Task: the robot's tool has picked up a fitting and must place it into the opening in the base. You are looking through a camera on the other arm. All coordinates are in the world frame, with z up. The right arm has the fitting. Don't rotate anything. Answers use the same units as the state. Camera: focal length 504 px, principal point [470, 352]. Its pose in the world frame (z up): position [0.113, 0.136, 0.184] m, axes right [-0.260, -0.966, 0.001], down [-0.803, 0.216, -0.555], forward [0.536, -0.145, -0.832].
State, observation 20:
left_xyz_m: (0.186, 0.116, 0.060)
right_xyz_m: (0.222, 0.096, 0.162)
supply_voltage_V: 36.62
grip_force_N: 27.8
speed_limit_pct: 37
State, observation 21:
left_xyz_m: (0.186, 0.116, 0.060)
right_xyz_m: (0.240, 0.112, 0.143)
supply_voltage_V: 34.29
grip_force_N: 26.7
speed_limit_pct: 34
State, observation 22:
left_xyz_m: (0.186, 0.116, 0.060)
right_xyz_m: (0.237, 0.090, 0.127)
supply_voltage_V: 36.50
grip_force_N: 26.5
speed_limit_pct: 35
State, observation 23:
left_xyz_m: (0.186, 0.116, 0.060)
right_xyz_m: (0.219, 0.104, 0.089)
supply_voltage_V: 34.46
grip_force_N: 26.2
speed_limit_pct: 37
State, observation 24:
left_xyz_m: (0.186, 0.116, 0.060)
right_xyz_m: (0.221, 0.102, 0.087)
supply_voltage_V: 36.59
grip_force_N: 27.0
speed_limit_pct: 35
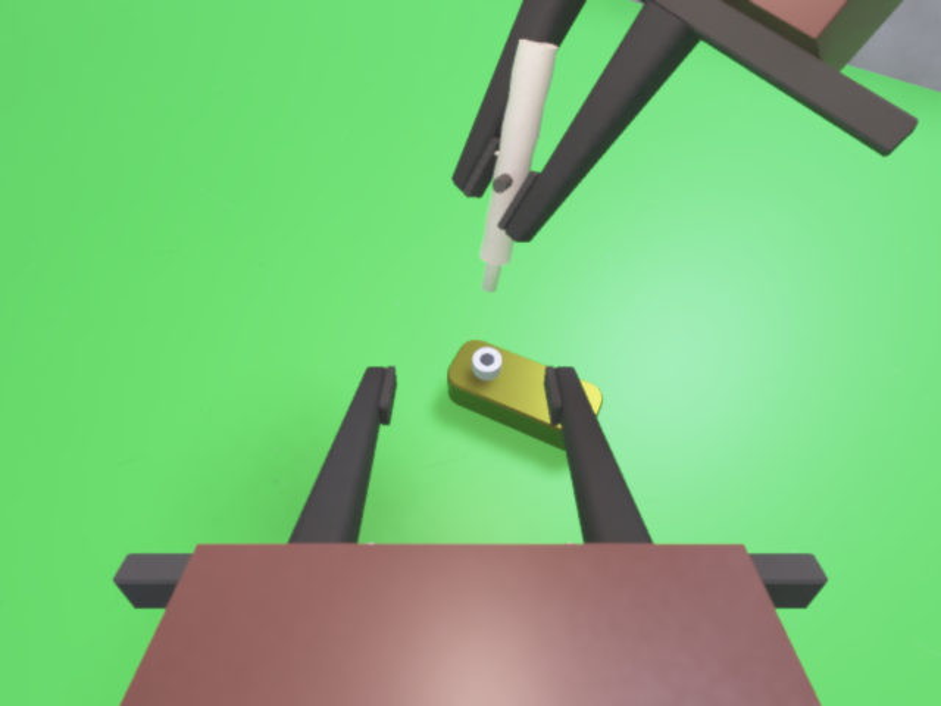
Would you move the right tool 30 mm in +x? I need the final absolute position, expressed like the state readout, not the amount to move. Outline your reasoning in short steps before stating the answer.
Now at (0.221, 0.102, 0.087)
Move by (0.030, 0.000, 0.000)
x: 0.221 + 0.030 = 0.251
y: 0.102 + 0.000 = 0.102
z: 0.087 + 0.000 = 0.087
So: (0.251, 0.102, 0.087)
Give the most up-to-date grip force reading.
27.0 N
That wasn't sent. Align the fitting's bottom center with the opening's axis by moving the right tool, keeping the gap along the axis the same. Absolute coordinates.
(0.220, 0.102, 0.087)
